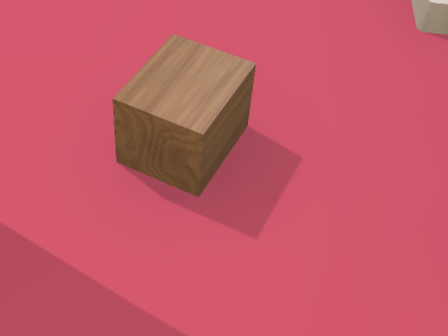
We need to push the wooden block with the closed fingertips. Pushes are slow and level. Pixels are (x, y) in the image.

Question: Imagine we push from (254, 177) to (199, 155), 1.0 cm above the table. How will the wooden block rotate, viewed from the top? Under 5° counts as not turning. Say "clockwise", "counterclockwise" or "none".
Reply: clockwise
